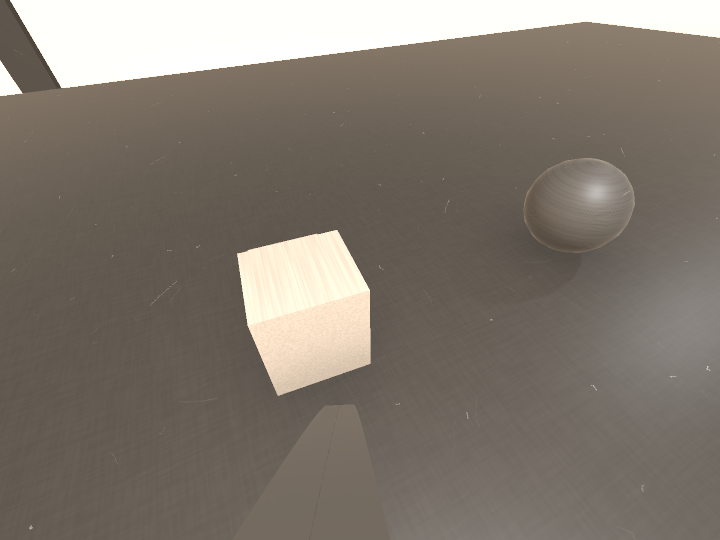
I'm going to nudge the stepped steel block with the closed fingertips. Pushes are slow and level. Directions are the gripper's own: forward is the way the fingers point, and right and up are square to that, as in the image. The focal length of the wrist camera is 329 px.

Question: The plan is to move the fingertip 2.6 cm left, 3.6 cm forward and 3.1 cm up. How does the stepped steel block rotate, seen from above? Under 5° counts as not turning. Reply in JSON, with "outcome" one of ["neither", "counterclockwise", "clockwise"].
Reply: {"outcome": "clockwise"}

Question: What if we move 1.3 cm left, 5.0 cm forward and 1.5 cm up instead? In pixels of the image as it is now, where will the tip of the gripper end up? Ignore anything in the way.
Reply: [321, 347]

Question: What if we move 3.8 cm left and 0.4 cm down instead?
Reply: [248, 429]
